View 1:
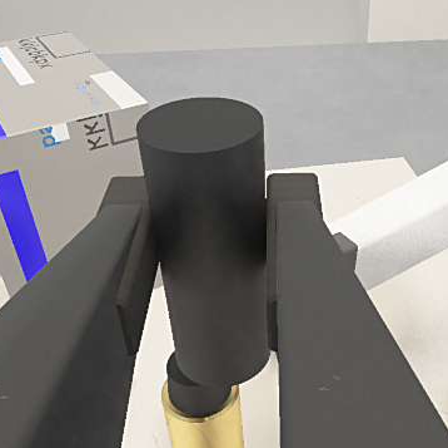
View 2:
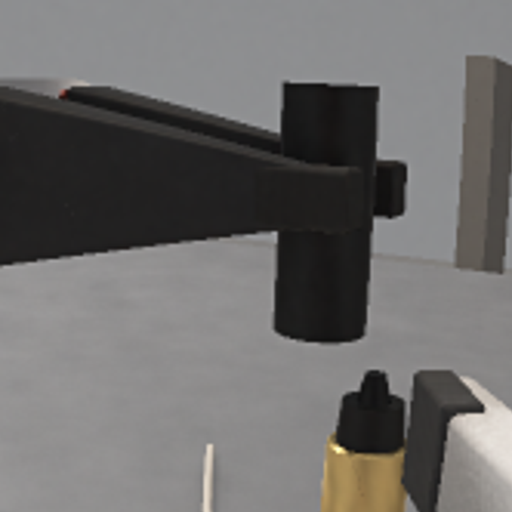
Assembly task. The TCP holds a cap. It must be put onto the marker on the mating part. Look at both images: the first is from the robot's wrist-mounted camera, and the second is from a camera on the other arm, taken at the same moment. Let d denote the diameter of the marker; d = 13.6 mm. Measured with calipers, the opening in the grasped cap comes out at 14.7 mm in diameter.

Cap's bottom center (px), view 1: (224, 350)
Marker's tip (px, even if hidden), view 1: (193, 344)
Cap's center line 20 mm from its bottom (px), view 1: (215, 264)
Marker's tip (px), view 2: (376, 373)
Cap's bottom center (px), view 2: (319, 331)
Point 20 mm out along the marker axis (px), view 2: (384, 268)
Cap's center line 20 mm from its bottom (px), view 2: (325, 222)
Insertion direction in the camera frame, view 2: [-0.01, 0.96, 0.27]
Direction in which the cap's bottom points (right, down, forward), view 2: [-0.01, 0.96, 0.27]
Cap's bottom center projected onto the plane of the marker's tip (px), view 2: (316, 374)
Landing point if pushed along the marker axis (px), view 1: (227, 380)
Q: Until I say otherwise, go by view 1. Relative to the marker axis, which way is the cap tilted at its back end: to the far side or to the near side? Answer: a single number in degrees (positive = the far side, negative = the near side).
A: 0
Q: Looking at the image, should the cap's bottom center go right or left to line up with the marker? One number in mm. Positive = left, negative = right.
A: 6
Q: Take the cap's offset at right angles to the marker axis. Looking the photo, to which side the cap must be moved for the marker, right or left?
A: Left
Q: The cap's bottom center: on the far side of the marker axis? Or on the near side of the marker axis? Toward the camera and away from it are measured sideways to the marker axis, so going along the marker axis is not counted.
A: Near side
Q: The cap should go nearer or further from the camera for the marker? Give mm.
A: Further, 10 mm.
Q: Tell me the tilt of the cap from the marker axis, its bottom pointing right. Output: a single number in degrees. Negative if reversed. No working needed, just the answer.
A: 0
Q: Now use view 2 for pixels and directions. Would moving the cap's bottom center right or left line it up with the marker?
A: Right
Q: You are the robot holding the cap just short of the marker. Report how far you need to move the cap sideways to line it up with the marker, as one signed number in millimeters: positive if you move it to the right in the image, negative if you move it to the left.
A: +11 mm
